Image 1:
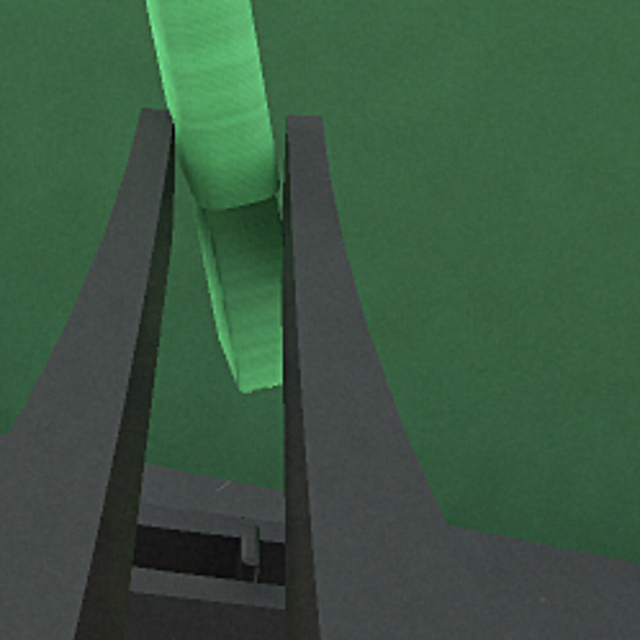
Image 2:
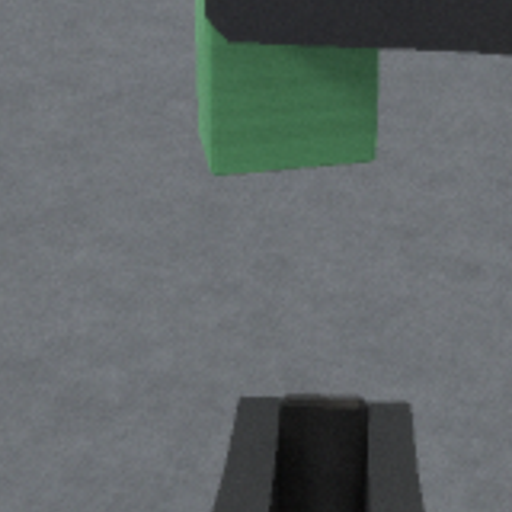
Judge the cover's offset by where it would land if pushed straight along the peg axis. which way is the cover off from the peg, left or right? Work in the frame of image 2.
left
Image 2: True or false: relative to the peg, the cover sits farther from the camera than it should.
False
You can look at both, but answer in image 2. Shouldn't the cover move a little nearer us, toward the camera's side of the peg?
No
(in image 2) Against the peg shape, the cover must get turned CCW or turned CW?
CW
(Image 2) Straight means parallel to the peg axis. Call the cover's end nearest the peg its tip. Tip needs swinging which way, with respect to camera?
Toward the camera.
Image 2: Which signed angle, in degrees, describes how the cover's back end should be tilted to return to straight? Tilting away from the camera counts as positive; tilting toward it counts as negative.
+17°
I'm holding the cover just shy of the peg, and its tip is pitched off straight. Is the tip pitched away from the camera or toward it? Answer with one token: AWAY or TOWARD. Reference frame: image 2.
AWAY
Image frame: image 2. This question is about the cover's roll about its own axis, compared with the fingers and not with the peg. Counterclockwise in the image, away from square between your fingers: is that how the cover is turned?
Yes
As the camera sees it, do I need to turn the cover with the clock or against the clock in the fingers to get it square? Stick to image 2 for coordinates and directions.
with
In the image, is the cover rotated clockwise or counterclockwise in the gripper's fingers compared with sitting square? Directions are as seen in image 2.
counterclockwise
